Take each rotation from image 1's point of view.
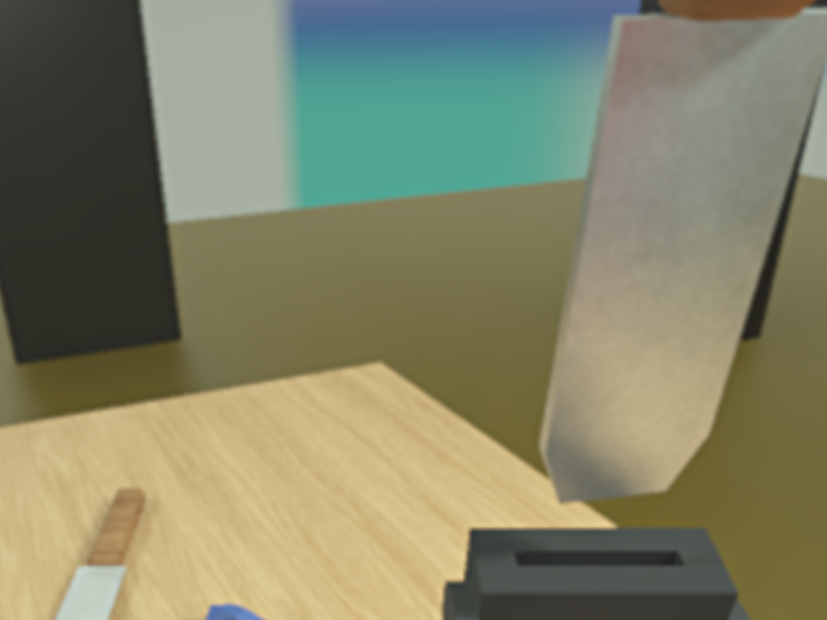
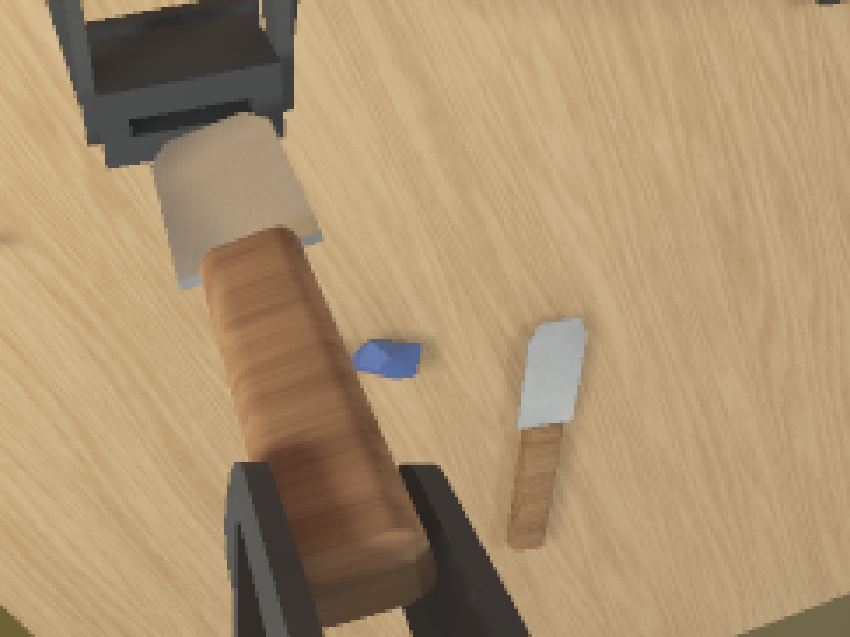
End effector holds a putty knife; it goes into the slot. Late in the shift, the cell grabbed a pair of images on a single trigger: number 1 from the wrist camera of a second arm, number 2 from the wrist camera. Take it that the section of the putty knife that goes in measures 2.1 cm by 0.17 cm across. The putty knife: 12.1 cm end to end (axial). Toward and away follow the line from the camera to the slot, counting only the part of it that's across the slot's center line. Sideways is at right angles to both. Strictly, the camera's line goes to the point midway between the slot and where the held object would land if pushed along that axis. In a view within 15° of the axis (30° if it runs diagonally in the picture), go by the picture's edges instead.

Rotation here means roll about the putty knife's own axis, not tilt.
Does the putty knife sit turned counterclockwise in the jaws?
yes
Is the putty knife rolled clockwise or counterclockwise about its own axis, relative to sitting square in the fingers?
counterclockwise
